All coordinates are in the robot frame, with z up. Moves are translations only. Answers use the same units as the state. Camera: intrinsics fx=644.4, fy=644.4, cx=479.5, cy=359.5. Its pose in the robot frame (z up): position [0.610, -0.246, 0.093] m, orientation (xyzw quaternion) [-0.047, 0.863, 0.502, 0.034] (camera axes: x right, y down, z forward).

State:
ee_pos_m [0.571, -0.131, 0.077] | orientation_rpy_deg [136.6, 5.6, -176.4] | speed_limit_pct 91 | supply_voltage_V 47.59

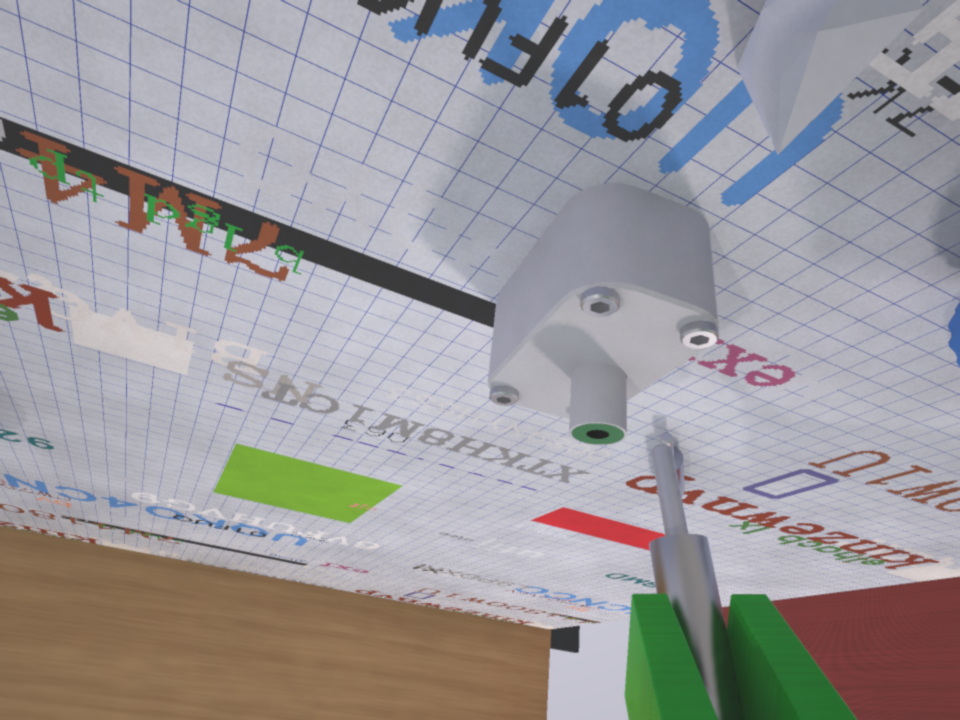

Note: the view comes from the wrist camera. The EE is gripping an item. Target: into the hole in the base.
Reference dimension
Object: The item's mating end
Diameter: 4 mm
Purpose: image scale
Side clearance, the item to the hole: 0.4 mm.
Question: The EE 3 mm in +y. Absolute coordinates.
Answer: [0.571, -0.128, 0.077]

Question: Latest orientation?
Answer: [136.6, 5.6, -176.4]
